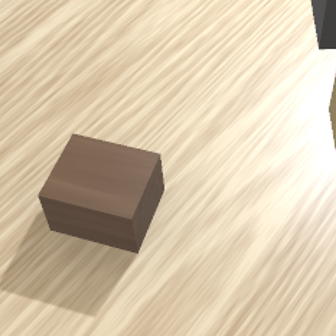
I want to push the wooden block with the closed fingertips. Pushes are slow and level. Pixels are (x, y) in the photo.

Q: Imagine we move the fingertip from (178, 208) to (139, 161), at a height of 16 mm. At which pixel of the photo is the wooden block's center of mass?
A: (104, 192)

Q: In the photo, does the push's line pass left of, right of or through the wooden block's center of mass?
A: Right of it

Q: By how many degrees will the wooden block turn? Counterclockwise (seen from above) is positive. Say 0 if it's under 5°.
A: 37
